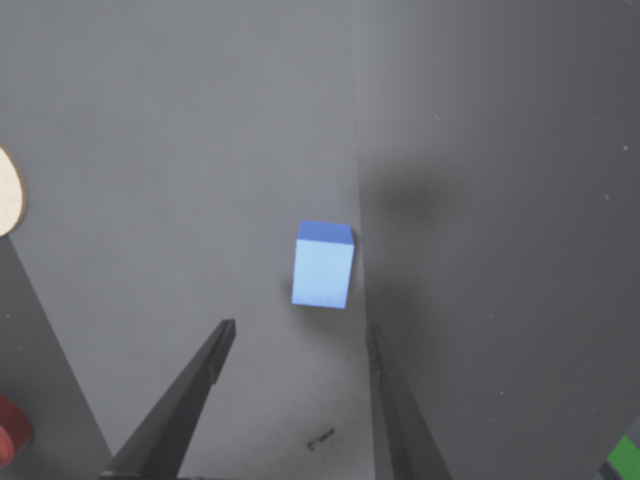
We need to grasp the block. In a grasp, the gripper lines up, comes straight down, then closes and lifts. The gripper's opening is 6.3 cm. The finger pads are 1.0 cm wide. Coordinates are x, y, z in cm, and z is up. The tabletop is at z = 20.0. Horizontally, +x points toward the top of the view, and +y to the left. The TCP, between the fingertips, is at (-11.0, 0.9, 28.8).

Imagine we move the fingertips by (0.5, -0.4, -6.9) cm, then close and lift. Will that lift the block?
Yes

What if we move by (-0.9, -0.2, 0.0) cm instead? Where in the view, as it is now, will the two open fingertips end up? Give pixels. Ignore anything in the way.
(241, 342) and (368, 345)

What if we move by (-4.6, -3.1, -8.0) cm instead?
(309, 313) and (391, 314)

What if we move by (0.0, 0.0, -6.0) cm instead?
(260, 271) and (355, 273)

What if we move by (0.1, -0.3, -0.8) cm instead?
(245, 315) and (369, 318)

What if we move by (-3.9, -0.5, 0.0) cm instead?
(252, 388) and (371, 391)

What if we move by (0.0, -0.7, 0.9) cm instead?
(245, 339) and (383, 342)

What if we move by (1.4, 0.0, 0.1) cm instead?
(232, 302) and (367, 305)
